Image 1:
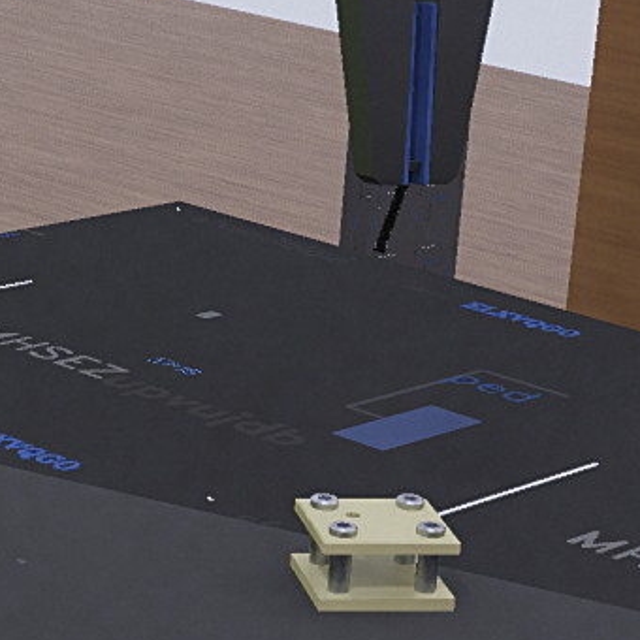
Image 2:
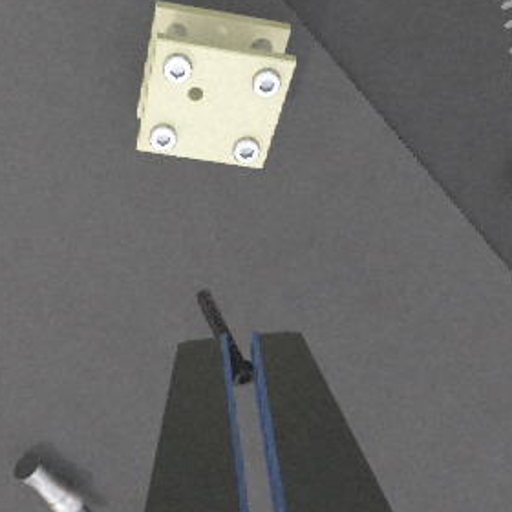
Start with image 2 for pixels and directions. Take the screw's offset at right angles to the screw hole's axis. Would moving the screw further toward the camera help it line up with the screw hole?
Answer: Yes

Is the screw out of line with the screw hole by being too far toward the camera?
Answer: No

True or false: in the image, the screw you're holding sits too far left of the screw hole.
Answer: True

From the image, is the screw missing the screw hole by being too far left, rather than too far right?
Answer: Yes

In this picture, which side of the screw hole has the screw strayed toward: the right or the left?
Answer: It has strayed toward the left.

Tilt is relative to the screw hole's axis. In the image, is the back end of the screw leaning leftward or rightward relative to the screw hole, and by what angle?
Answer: Rightward, 17°
